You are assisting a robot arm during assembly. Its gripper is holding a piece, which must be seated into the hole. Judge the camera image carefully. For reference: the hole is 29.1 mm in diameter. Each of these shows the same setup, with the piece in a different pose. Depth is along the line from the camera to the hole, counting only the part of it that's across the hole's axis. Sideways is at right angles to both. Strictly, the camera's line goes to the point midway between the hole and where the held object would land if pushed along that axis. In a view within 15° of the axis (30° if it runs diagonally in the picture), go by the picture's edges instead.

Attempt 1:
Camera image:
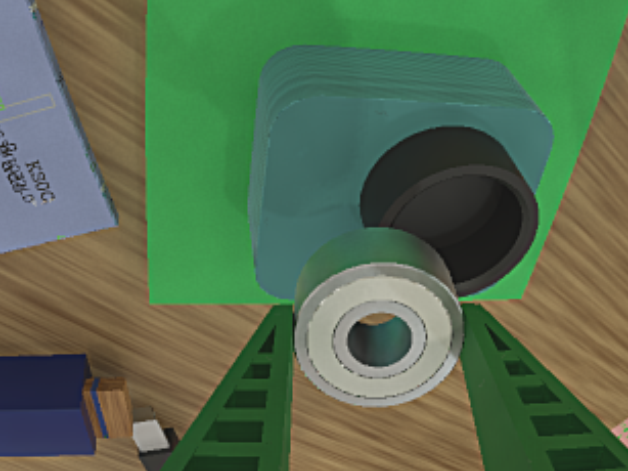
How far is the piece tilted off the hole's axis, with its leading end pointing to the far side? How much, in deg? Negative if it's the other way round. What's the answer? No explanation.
17
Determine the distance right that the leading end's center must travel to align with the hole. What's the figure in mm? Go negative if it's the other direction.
19.4
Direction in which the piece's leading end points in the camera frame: [0.00, -0.42, 0.91]

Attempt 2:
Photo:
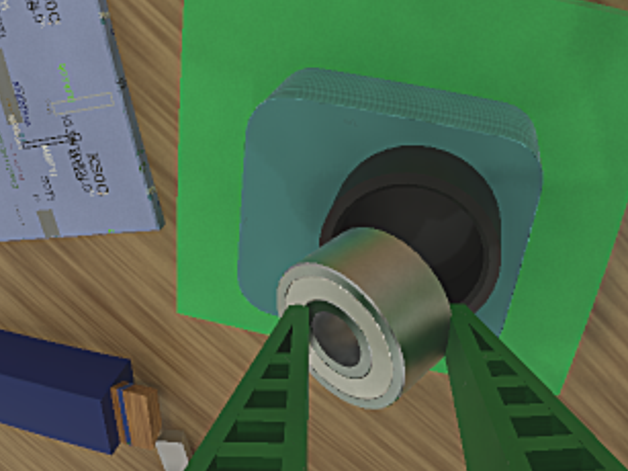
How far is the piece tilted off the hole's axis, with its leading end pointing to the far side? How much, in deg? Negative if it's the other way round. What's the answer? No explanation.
-12
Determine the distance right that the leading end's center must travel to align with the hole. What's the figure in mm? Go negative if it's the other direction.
2.1
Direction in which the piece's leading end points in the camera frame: [0.68, -0.43, 0.59]

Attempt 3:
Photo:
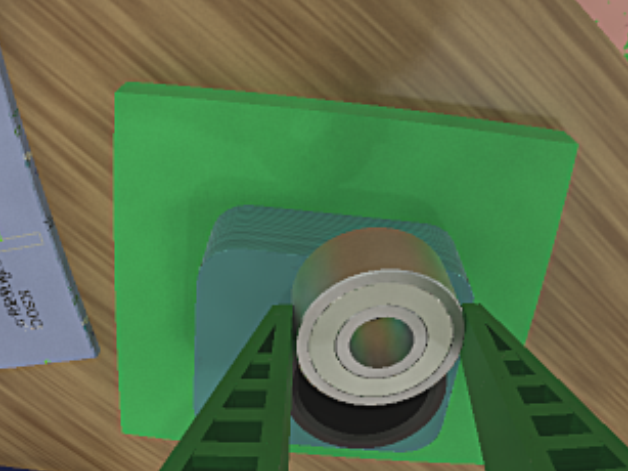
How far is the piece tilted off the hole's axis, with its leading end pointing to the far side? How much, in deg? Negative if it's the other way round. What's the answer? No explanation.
-5
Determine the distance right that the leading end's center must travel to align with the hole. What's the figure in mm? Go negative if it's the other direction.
-2.9
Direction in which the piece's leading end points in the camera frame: [-0.08, -0.49, 0.87]

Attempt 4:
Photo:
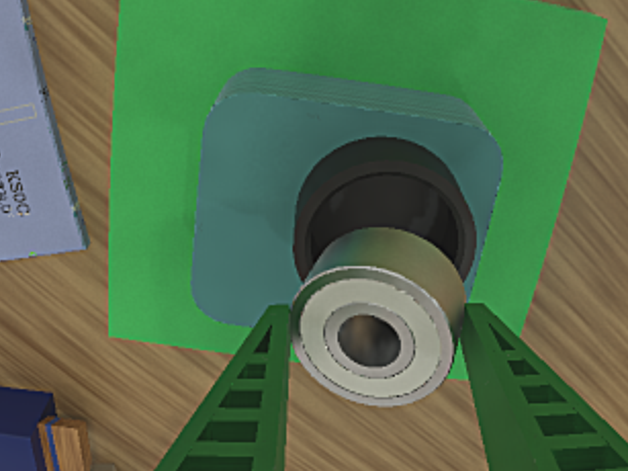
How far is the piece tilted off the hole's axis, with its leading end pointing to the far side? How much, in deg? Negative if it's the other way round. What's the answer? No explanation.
0
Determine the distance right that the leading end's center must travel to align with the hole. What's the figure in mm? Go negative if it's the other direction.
1.3
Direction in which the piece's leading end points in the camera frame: [0.31, -0.46, 0.84]

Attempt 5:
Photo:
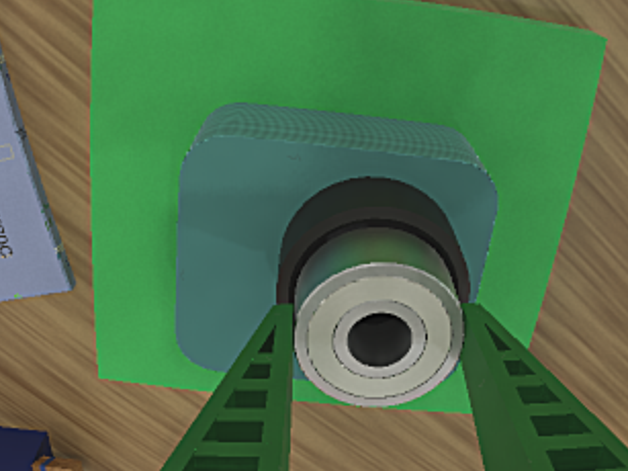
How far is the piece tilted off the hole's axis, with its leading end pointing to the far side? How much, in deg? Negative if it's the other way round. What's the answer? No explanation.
0
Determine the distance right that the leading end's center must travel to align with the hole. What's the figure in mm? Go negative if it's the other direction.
0.0
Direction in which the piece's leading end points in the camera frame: [0.00, -0.42, 0.91]

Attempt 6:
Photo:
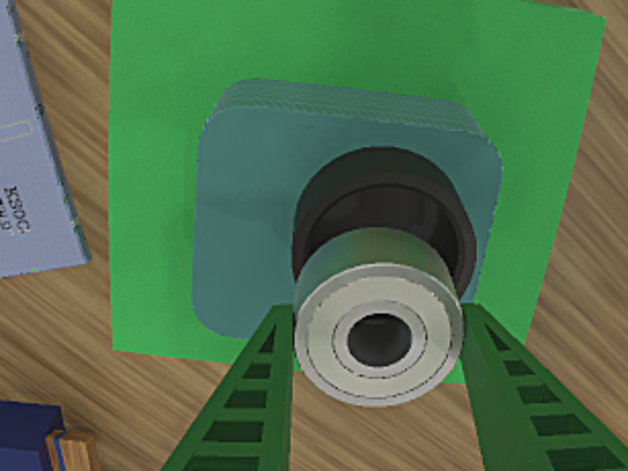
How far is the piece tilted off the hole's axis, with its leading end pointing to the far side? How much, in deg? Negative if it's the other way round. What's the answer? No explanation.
0
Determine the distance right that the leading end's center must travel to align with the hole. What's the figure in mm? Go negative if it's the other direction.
3.1
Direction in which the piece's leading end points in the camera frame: [0.00, -0.43, 0.90]
